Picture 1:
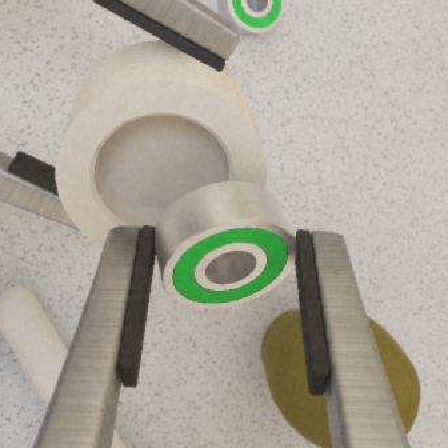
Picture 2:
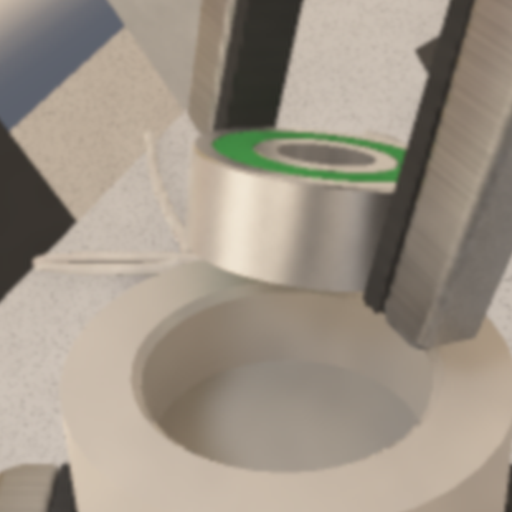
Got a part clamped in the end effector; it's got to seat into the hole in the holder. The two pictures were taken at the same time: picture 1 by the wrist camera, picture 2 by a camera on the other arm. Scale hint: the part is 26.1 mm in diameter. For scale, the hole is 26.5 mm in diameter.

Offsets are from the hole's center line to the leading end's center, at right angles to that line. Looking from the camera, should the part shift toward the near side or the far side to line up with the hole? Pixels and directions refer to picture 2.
Near side

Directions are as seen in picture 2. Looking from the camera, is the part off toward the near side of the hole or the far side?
Far side

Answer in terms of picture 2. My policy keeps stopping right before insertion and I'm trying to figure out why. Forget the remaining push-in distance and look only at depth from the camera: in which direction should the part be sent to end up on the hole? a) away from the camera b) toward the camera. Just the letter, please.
b

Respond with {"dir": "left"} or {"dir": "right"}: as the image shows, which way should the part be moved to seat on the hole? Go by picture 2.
{"dir": "left"}

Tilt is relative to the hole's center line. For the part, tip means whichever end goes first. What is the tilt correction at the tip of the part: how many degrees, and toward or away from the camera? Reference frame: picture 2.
15° away from the camera

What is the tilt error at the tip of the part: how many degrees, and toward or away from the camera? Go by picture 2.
15° toward the camera

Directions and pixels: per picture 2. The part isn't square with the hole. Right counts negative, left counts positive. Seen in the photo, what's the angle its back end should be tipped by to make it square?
7°

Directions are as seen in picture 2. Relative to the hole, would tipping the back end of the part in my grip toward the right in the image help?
No

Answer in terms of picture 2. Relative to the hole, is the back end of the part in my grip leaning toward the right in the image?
Yes
